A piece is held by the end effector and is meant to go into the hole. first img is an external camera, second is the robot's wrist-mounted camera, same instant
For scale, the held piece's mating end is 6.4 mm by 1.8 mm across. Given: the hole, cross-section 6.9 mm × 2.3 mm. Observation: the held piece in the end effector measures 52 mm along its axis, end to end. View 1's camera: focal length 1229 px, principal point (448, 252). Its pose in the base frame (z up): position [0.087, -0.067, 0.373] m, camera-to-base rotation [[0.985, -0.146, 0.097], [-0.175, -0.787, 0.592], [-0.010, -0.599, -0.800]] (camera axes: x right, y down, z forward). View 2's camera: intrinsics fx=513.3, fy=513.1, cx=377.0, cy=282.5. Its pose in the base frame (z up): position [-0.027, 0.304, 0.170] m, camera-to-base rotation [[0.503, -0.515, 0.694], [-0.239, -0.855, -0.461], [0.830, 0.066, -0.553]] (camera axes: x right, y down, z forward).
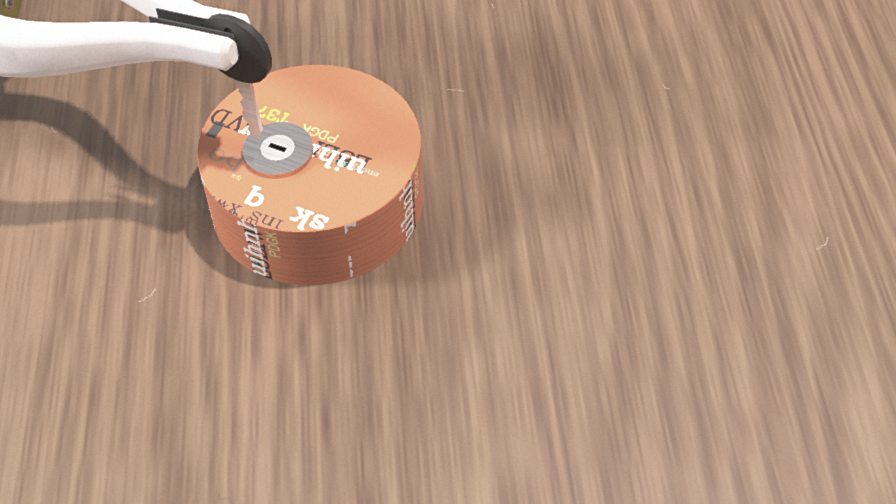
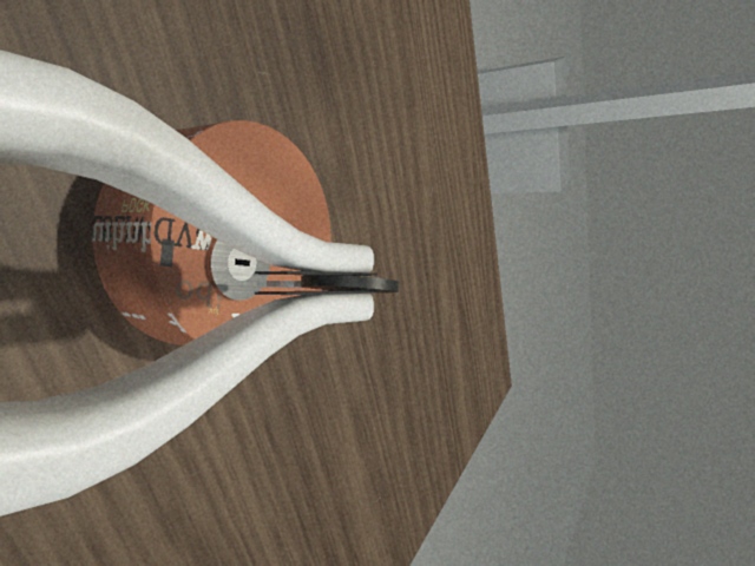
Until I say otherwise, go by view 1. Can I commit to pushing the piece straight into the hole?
Not yet. Tilt the piece's tail end 5° towards the camera, pivoting on its leading end. Shift the piece 6.9 mm right and 3.3 mm away from the camera. Then guide it straight in.

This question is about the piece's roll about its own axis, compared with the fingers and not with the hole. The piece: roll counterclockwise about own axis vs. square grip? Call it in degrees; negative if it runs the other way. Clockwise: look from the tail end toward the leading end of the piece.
-5
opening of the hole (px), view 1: (277, 147)
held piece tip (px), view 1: (255, 135)
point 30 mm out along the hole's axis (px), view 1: (267, 89)
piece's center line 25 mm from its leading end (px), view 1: (243, 81)
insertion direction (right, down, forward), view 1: [0.01, 0.60, 0.80]
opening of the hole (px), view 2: (242, 262)
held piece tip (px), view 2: (257, 284)
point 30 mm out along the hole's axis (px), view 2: (309, 266)
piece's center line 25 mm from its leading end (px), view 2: (313, 284)
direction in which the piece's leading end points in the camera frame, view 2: [-0.79, 0.00, 0.61]
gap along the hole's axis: 12.0 mm
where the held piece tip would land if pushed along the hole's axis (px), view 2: (232, 281)
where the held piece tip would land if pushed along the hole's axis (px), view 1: (260, 157)

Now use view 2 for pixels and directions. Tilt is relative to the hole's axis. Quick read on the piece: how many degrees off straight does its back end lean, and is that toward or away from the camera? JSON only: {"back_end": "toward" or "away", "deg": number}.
{"back_end": "toward", "deg": 4}
